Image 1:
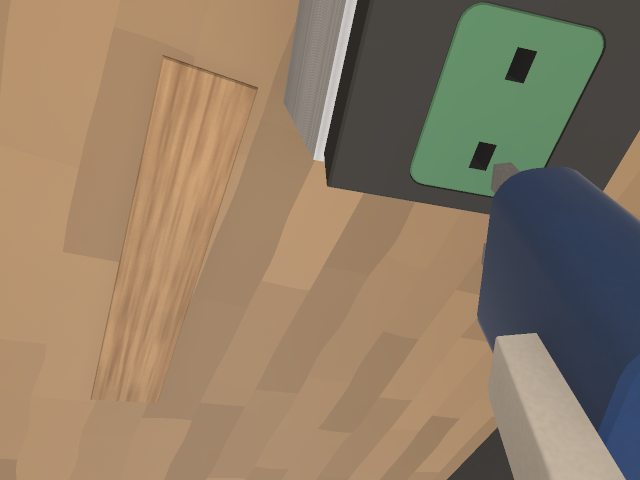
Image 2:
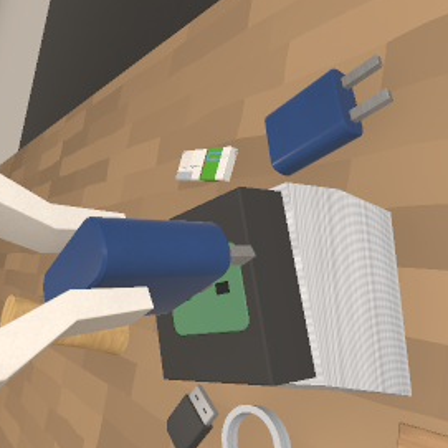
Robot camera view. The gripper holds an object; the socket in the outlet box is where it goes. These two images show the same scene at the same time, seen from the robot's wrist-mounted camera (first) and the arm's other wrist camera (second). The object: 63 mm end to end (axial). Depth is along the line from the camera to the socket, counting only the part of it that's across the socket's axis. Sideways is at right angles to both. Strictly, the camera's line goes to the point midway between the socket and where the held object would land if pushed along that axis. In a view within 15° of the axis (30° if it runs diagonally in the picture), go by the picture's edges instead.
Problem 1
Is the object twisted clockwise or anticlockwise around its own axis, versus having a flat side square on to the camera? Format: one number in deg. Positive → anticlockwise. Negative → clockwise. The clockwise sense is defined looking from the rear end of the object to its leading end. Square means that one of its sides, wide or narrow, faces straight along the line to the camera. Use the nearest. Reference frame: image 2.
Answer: 26

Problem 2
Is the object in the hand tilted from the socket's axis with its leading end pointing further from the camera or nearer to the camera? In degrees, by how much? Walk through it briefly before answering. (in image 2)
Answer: If it were straight, the object would be seen about 44° from end-on
It's seen about 44° from end-on
Its rear end leans 44 - 44 = 0°
Answer: 0°

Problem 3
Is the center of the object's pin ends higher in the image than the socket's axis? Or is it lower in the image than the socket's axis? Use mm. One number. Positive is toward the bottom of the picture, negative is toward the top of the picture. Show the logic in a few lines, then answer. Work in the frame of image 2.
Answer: Leading end at [226, 270], socket at [202, 292]
Gap along the axis ≈ 8.4 mm
Pushed straight in, it lands at [242, 270]
Its miss has a component of 20.4 px toward the top of the picture
Scale that way ≈ 2.56 px/mm
Offset = 20.4 / 2.56 = 8.0 mm
Answer: -8.0

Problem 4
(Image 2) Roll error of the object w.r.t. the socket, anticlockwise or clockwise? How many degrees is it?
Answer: Anticlockwise, 17°

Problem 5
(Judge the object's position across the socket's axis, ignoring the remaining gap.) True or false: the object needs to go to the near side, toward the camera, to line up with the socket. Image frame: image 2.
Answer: False
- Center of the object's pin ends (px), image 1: [494, 215]
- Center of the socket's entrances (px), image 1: [500, 113]
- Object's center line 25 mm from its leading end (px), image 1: [538, 275]
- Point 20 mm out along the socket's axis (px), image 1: [537, 143]
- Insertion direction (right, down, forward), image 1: [-0.03, -0.54, 0.84]
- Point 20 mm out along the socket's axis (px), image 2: [164, 293]
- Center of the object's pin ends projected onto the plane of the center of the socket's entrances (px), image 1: [483, 199]

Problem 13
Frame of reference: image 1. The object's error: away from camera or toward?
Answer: Away from the camera.

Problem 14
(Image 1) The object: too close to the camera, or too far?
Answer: Too far
